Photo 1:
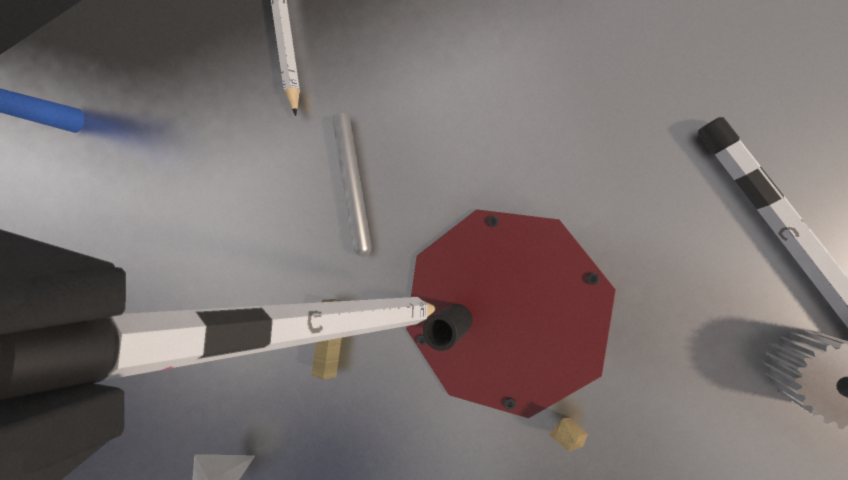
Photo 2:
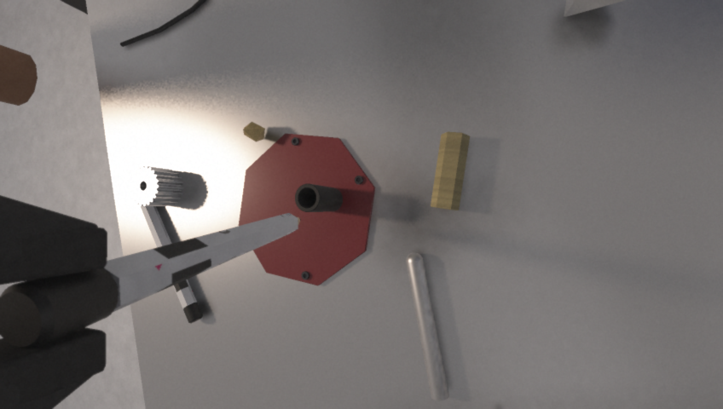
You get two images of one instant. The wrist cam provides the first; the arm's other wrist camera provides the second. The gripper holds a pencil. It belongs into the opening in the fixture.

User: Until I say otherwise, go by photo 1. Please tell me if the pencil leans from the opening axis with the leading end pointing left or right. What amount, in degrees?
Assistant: Right, 11°

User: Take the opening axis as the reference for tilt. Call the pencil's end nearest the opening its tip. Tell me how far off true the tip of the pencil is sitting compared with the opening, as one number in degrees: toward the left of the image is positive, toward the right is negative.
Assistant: -11°

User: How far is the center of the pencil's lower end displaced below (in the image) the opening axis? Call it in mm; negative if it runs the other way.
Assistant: -11.6

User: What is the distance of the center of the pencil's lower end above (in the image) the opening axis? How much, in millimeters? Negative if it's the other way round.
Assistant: +11.6

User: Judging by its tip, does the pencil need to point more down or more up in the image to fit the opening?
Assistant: up
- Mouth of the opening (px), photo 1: [439, 332]
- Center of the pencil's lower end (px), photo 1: [435, 308]
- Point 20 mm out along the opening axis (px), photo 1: [424, 344]
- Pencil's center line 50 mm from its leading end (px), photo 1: [356, 317]
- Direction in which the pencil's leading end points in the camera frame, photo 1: [0.49, 0.10, 0.86]
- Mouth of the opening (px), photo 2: [307, 197]
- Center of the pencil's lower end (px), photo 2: [299, 219]
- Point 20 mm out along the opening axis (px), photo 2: [286, 196]
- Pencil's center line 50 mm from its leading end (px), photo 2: [254, 235]
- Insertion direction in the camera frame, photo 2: [0.32, 0.02, 0.95]
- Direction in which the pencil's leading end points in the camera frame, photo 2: [0.14, -0.07, 0.99]
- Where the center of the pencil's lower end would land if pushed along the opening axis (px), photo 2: [306, 219]
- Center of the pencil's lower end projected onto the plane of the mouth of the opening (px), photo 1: [440, 305]
